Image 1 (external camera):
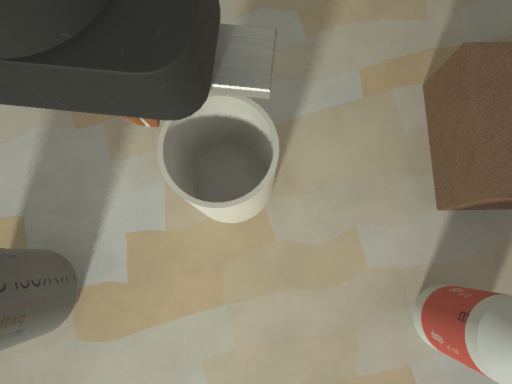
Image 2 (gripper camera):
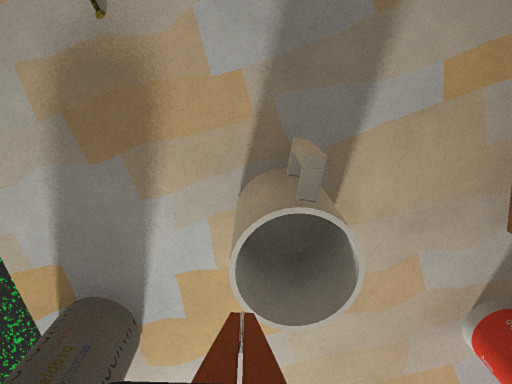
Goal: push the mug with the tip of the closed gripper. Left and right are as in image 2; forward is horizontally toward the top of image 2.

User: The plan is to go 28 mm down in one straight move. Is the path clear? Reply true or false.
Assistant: true
